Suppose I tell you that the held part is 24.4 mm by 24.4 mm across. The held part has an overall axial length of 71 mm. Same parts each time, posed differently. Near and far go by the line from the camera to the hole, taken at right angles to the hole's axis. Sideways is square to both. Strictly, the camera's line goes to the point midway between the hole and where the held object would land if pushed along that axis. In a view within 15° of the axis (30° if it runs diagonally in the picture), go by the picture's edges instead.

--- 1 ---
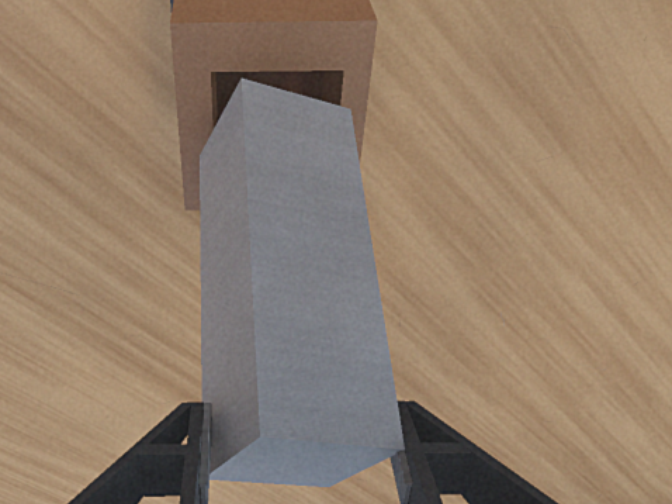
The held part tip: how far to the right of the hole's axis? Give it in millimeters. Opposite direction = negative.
-0.8
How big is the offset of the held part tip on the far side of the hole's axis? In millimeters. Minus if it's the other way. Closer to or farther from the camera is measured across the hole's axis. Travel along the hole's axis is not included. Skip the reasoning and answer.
-2.4
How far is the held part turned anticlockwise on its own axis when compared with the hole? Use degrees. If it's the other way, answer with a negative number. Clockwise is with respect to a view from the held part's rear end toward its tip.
-23
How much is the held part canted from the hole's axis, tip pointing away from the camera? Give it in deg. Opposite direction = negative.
-18

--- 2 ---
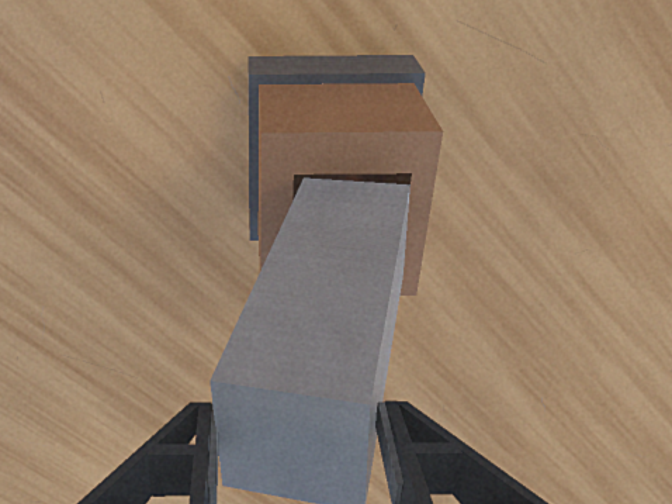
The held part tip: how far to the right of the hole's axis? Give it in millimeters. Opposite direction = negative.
+1.3
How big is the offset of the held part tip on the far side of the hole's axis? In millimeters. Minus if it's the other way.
-1.6
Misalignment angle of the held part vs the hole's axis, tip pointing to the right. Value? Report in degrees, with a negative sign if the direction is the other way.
+15
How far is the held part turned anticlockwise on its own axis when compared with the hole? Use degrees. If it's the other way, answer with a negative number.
+3

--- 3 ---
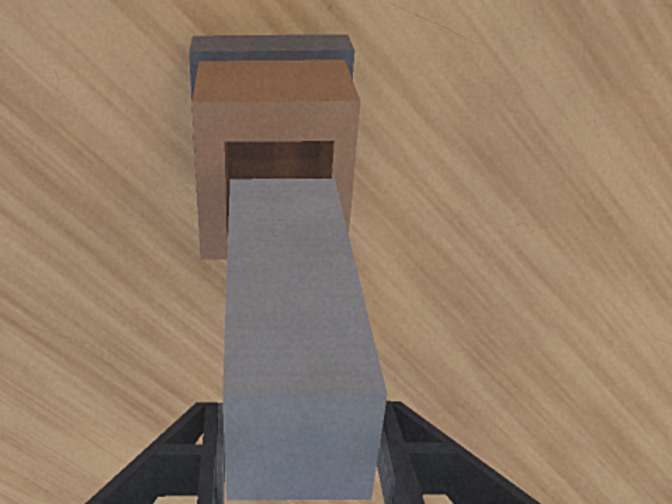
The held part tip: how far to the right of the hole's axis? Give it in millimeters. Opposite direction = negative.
0.0
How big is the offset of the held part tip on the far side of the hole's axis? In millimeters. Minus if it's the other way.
0.0
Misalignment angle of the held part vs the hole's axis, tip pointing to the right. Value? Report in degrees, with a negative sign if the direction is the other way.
0
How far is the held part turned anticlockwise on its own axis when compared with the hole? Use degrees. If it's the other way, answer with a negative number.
0
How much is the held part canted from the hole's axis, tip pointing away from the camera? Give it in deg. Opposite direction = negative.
0

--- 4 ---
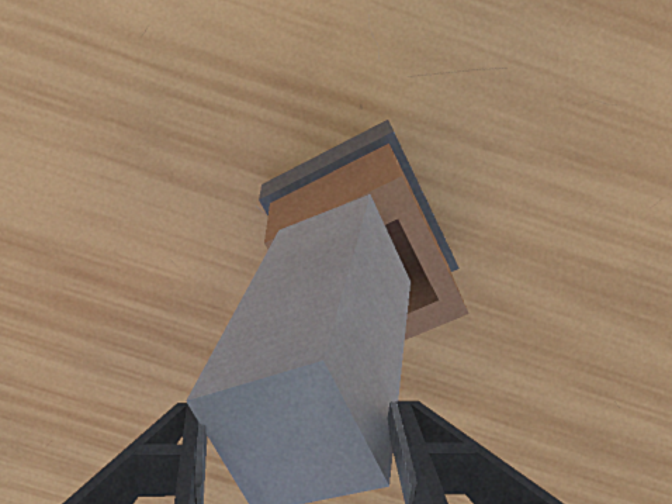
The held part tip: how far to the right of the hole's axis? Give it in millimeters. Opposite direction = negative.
-6.3
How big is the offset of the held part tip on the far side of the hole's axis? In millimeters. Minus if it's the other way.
-18.1
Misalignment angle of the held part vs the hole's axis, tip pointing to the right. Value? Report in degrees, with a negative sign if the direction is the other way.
+10
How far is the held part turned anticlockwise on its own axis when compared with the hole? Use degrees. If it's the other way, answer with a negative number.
-2

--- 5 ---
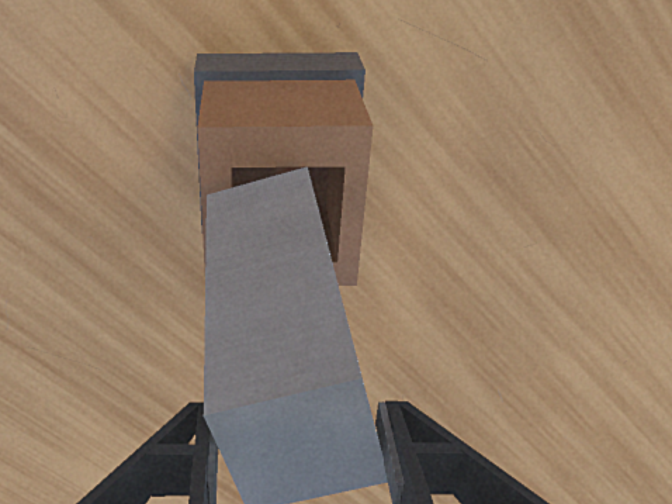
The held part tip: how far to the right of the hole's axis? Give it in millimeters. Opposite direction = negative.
-4.3
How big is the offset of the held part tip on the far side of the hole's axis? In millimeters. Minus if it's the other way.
-2.9
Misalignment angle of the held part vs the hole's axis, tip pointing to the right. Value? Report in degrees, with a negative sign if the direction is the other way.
-2
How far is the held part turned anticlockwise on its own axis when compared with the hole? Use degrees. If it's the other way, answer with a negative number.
+16
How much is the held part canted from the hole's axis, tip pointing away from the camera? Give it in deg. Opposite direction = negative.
0

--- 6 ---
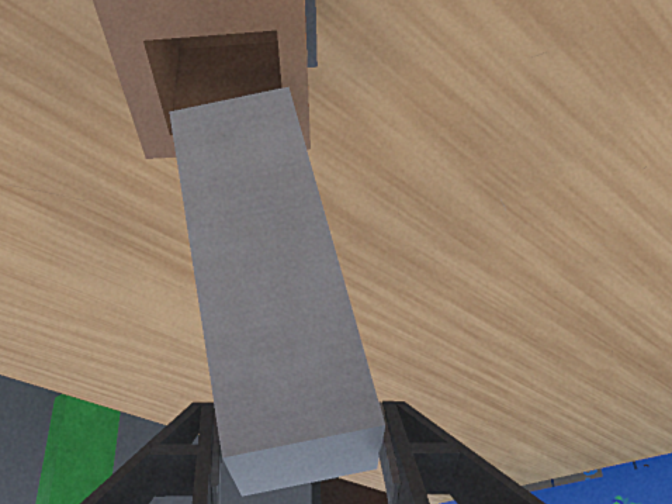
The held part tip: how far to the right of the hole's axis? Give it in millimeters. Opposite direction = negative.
+4.5
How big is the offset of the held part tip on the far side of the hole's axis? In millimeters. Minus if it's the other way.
+2.7
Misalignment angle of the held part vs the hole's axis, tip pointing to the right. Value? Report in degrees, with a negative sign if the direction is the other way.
-11
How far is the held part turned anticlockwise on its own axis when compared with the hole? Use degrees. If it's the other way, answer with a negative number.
0
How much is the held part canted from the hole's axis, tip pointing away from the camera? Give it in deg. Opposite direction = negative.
0

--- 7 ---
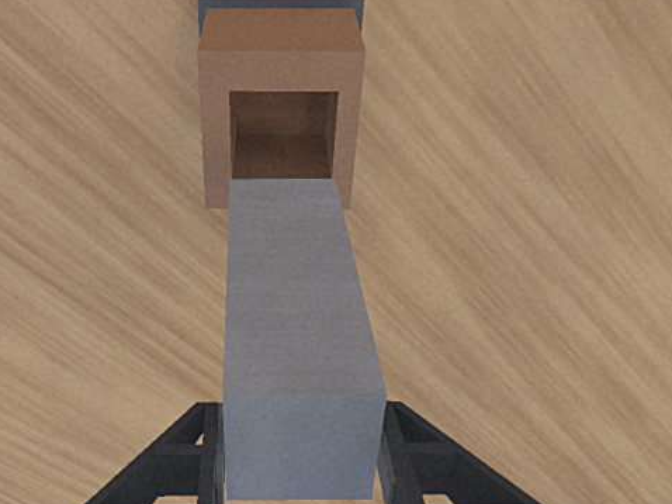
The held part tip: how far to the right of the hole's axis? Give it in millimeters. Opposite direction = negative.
-0.6
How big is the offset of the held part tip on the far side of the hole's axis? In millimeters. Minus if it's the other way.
+8.3
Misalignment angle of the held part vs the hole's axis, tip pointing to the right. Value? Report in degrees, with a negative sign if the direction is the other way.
-2
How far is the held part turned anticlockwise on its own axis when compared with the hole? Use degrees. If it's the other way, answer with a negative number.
0
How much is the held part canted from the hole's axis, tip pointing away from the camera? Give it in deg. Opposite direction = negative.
+4

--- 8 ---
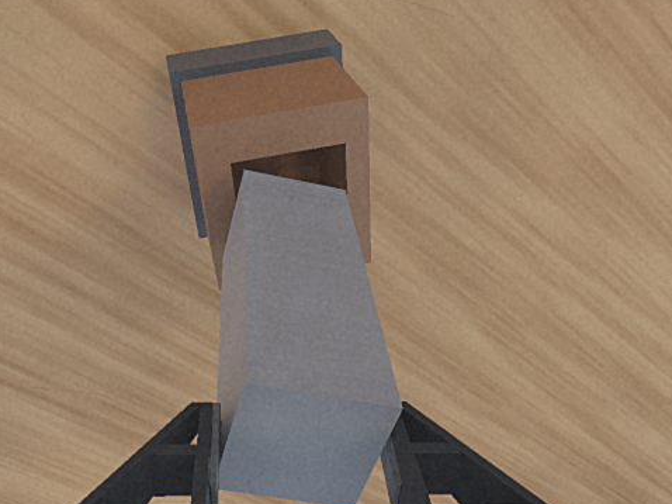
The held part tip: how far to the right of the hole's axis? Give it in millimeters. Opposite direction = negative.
-4.2
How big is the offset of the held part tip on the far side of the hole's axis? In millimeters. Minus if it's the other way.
+1.0
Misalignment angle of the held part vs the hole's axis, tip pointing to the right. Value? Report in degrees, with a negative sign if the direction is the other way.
+8
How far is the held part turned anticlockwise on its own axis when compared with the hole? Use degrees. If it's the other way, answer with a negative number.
-19
